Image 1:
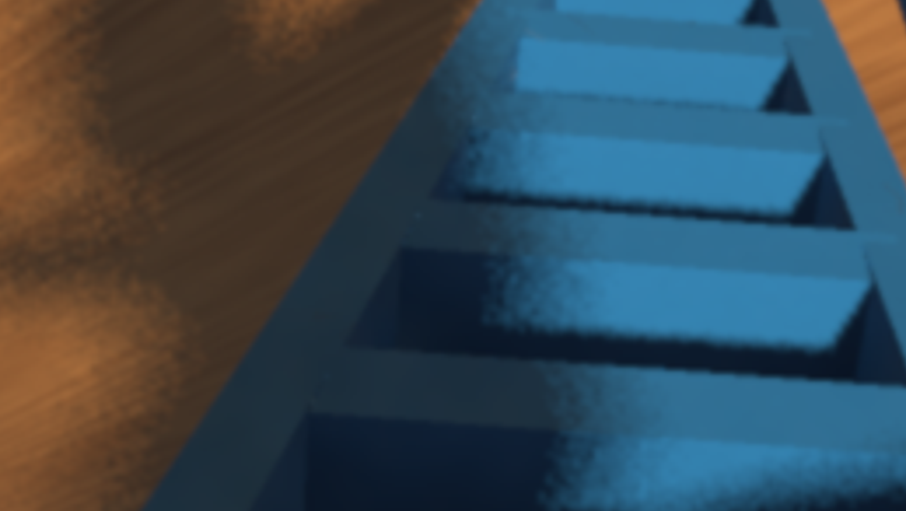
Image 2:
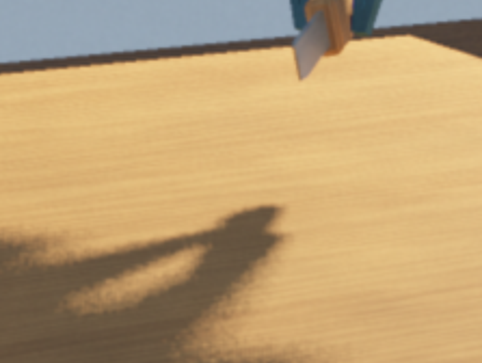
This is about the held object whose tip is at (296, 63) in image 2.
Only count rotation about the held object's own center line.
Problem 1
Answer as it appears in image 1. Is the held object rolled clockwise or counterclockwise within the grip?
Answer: clockwise

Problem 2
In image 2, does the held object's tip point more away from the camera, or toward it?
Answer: toward
